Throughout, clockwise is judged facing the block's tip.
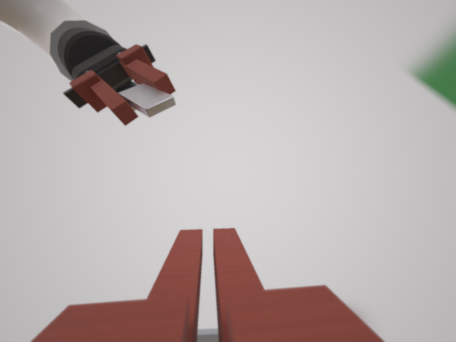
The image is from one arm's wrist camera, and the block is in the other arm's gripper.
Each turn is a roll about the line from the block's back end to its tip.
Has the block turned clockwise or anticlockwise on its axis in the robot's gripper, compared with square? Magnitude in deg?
Clockwise, 12 deg
